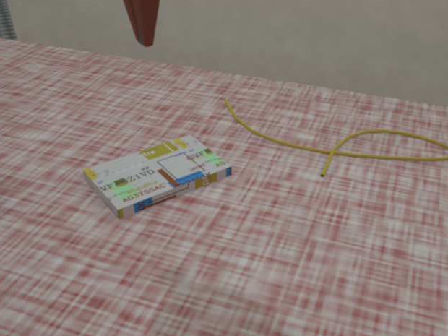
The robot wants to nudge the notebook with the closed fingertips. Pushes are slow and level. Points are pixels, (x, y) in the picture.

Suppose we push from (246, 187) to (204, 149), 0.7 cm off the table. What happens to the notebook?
It slides, and turns counterclockwise by about 35° (seen from above).
